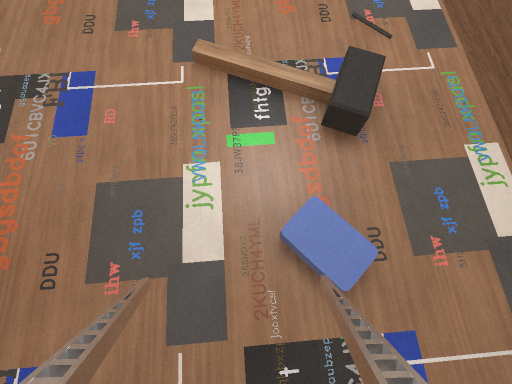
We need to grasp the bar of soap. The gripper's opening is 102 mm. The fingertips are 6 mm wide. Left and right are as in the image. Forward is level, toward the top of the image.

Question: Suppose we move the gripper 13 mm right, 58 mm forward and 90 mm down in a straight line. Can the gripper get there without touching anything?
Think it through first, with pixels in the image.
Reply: Path of the gripper's tip: [235, 281] to [255, 221]
Height above the table: 131 mm to 41 mm
Nothing is in the way.
Answer: Yes.
